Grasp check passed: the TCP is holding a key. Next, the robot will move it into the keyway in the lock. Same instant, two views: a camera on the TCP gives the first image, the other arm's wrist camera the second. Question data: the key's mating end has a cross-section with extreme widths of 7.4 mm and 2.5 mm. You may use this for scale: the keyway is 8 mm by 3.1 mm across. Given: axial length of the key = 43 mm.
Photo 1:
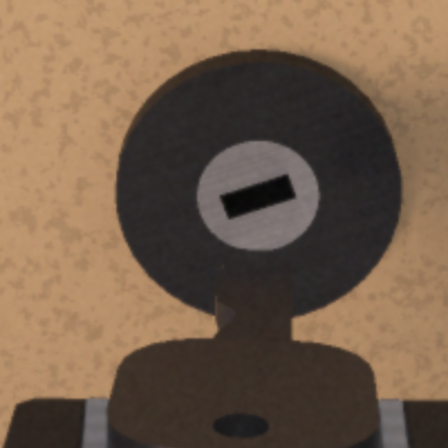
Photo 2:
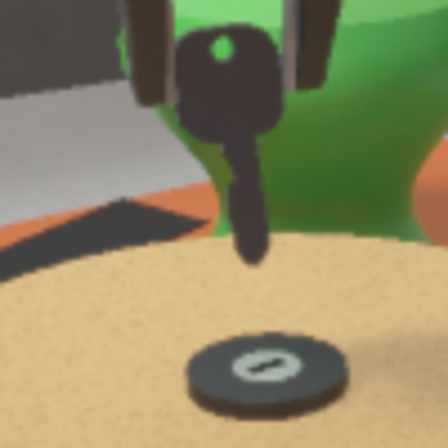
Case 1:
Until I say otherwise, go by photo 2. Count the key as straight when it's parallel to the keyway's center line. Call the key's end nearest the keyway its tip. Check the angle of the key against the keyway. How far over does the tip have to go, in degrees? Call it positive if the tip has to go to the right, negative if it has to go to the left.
-4°
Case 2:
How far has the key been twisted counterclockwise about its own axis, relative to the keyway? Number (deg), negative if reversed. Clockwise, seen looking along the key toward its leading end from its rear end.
-19
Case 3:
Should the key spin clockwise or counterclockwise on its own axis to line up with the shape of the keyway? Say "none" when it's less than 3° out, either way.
Counterclockwise
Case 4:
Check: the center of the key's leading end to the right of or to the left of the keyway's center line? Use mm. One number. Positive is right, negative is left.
-1.5
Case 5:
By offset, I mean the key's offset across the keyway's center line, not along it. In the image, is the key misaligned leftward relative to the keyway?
Yes
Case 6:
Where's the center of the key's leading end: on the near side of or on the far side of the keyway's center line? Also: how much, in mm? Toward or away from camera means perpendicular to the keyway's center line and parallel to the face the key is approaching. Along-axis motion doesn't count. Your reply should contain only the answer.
Far side, 2.2 mm
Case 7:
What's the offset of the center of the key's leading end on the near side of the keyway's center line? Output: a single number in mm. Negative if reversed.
-2.2
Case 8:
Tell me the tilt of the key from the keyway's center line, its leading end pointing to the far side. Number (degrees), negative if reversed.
-7
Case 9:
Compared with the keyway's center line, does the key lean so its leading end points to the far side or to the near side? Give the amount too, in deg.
Near side, 7°
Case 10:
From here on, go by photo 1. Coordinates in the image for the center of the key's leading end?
(253, 261)
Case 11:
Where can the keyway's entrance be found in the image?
(257, 196)
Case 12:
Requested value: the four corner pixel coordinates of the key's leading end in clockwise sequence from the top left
(242, 249), (265, 249), (265, 274), (242, 273)
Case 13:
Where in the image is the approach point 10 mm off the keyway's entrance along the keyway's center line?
(260, 237)
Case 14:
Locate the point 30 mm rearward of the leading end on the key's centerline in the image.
(245, 391)
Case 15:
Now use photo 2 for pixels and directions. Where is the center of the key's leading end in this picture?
(252, 265)
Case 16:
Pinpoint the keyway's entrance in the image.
(266, 366)
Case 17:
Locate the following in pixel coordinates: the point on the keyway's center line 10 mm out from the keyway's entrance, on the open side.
(263, 318)
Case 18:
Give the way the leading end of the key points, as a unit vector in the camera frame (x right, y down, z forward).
[0.10, 0.90, 0.43]
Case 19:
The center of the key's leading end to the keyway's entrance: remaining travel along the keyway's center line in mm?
20.0 mm
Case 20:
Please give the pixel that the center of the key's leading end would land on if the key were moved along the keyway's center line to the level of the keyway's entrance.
(258, 361)
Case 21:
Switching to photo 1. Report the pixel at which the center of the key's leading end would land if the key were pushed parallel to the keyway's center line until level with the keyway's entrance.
(249, 176)
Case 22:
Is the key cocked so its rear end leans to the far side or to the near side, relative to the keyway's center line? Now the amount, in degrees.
Near side, 8°
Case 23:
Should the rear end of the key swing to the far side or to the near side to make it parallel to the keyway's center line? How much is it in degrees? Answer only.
Far side, 8°
